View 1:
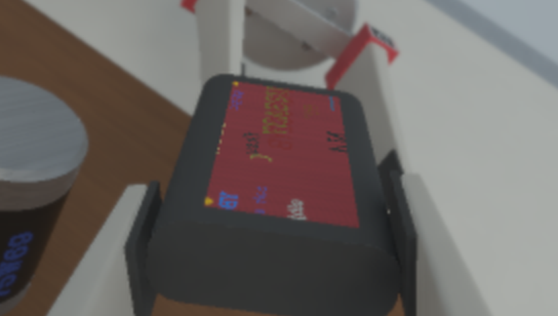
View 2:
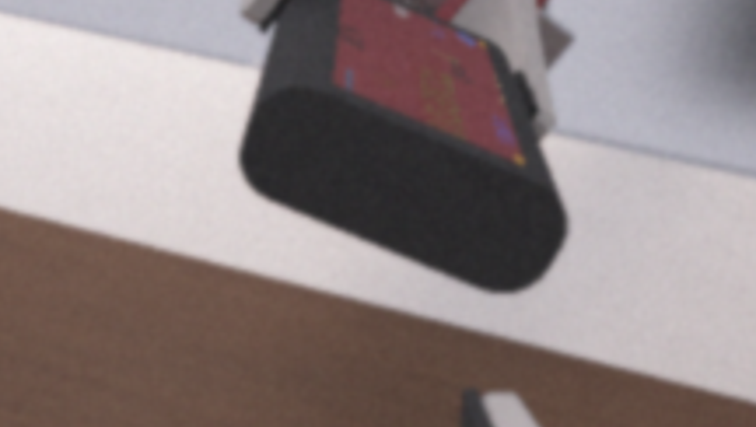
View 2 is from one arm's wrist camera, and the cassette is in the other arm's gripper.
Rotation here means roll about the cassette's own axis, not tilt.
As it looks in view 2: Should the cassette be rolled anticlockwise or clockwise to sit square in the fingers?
Clockwise

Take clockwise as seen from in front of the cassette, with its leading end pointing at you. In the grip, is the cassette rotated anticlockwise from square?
Yes

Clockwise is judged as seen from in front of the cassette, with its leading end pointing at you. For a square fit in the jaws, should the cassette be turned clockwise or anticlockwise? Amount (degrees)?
Clockwise, 12°

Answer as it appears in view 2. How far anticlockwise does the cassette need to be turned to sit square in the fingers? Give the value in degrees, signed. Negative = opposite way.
-12
